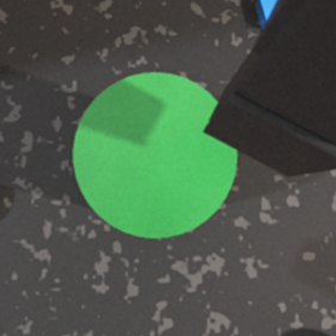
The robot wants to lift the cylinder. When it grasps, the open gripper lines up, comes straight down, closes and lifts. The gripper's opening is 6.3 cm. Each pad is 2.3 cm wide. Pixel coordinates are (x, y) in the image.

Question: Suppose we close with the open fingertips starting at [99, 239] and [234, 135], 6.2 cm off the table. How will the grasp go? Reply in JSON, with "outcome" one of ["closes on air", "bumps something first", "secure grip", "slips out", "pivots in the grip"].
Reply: {"outcome": "secure grip"}
